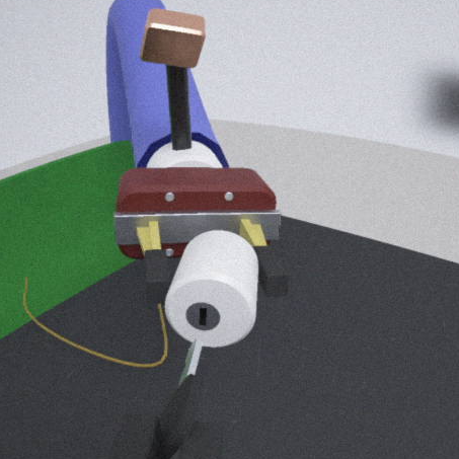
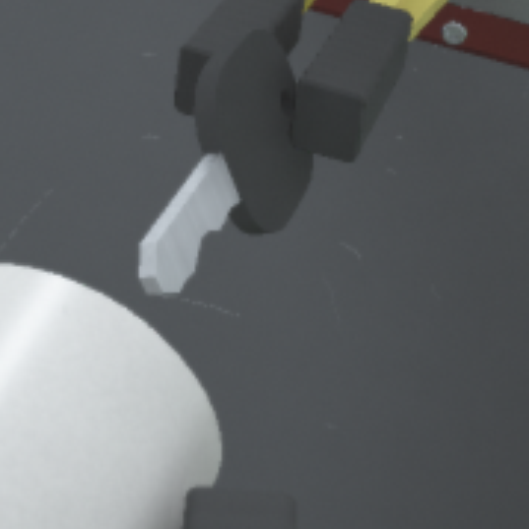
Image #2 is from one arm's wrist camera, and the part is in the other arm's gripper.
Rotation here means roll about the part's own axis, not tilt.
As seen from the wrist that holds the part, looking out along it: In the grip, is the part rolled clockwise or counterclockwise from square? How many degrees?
27.1° clockwise
